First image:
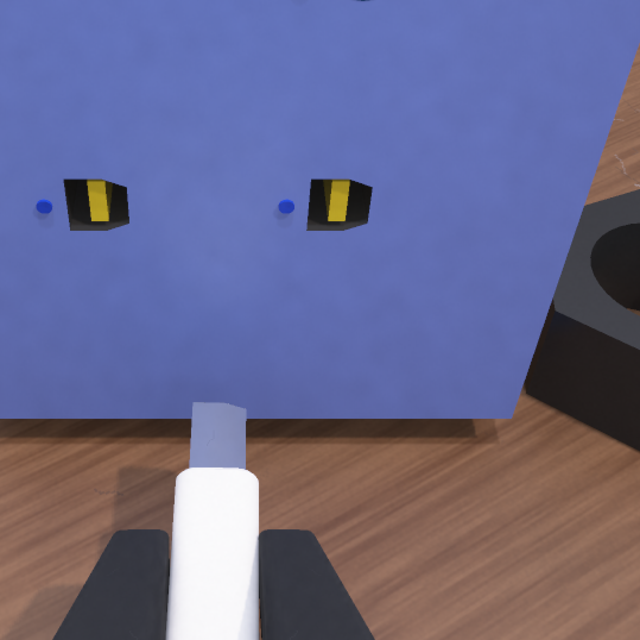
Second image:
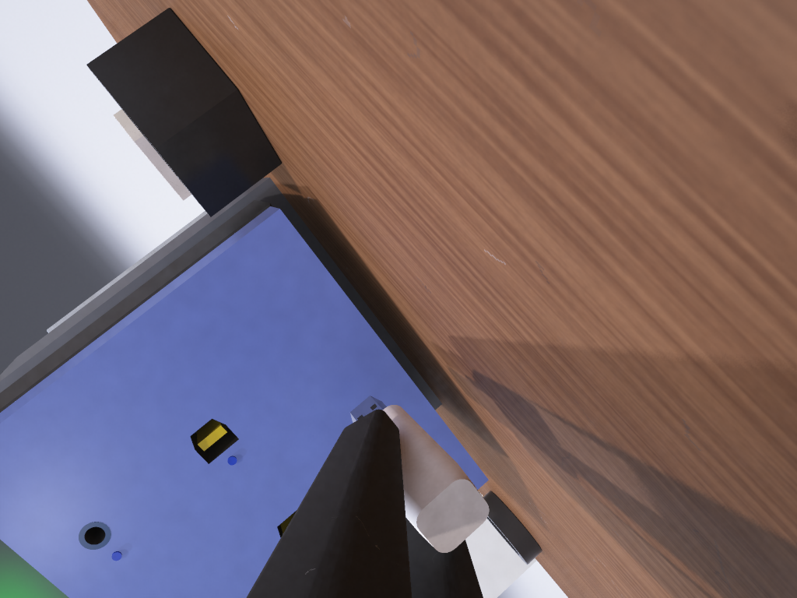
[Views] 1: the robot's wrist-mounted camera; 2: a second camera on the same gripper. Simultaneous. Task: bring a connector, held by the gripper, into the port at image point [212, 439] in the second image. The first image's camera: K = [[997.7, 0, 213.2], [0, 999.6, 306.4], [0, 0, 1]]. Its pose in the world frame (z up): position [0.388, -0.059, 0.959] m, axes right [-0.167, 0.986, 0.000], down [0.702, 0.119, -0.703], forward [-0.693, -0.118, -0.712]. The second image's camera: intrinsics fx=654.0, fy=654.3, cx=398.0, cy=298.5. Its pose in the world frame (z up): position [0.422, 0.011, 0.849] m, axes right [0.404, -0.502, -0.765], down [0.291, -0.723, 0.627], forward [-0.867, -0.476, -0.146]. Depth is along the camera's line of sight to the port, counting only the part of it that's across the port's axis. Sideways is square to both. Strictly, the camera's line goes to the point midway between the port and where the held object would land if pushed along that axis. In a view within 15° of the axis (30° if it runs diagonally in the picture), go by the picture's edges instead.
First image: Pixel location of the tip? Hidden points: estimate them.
(219, 419)

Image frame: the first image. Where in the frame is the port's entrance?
(339, 205)

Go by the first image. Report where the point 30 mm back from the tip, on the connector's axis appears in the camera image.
(213, 621)

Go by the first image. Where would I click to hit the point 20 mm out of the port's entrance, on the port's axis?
(355, 320)

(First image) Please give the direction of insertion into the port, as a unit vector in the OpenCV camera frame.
[0.00, -0.71, 0.70]

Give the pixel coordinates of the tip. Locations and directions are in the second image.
(369, 415)

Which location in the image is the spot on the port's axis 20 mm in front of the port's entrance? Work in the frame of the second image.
(217, 477)

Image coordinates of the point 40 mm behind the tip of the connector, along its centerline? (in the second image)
(441, 501)

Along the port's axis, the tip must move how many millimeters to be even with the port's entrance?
10.5 mm

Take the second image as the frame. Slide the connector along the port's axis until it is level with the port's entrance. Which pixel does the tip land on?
(356, 400)

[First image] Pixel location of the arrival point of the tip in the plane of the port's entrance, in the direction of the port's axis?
(219, 362)

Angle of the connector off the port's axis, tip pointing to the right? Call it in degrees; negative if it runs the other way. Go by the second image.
-1

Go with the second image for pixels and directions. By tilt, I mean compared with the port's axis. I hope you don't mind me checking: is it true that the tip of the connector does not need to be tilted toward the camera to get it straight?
Yes

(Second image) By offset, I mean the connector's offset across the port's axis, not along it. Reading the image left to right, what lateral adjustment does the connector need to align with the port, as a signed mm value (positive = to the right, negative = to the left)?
-32.6 mm
